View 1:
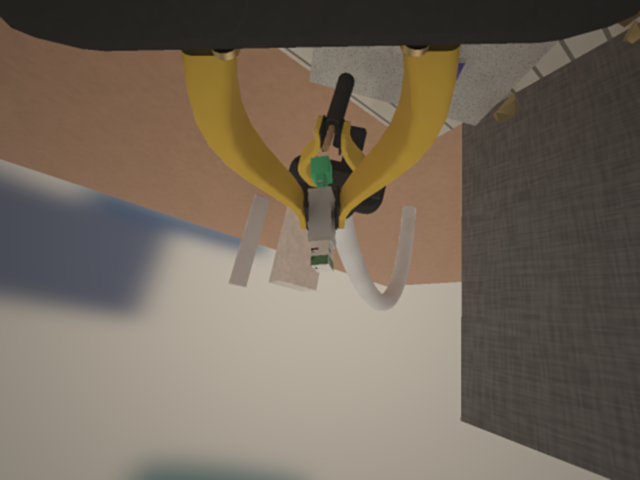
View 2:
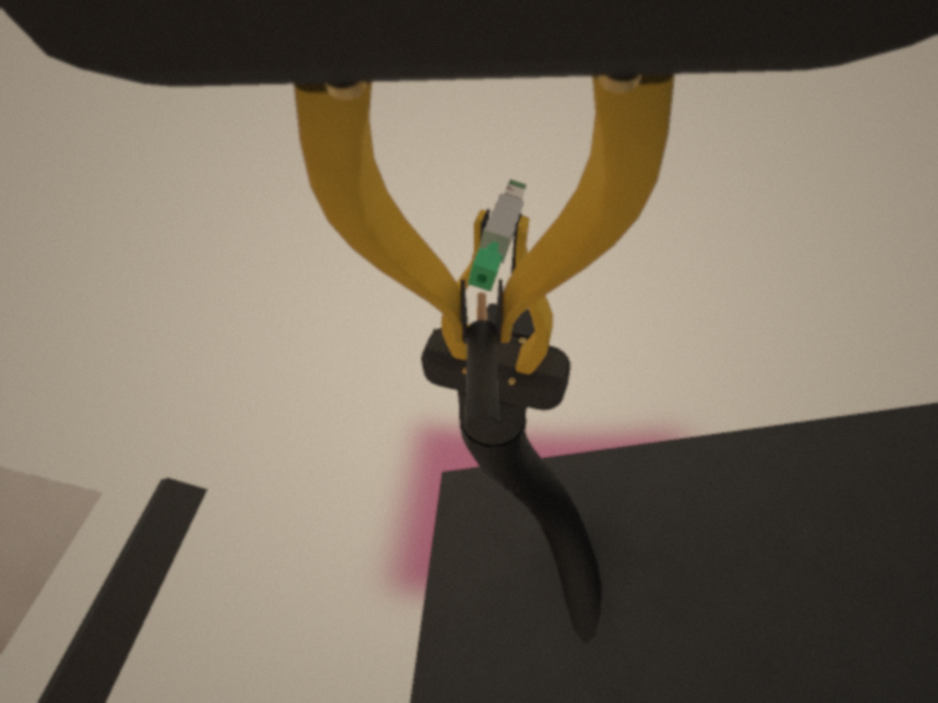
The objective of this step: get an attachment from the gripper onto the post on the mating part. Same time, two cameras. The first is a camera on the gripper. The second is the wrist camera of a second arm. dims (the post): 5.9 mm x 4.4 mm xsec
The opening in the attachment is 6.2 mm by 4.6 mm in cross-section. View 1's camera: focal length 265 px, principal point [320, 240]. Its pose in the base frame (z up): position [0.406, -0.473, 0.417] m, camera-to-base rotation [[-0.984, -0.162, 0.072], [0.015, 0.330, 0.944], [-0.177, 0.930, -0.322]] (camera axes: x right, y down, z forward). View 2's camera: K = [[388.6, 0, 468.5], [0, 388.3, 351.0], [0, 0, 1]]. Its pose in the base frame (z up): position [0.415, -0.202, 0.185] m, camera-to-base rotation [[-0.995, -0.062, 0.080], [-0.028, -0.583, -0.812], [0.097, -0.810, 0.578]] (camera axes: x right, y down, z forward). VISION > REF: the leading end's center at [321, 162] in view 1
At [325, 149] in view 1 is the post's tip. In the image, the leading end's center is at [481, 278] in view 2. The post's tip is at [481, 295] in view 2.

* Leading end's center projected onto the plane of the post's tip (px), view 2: [481, 295]
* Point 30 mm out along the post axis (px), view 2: [481, 250]

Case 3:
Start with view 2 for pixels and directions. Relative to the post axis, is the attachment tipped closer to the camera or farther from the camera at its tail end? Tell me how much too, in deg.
Farther, 1.2°
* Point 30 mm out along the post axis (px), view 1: [313, 188]

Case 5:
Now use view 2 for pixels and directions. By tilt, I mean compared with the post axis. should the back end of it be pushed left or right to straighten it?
left

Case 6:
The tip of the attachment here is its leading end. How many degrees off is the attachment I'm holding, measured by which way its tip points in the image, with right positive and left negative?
-15.3°
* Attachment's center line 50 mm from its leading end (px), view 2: [506, 216]
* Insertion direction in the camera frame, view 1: [0.25, -0.91, 0.31]
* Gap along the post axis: 10.2 mm

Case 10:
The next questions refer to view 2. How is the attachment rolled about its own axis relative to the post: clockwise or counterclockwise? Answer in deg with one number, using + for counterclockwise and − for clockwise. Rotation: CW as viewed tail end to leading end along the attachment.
11.0

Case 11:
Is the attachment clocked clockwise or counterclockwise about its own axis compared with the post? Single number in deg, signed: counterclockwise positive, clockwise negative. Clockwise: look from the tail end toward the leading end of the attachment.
11.0
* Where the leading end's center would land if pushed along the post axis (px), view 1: [325, 149]
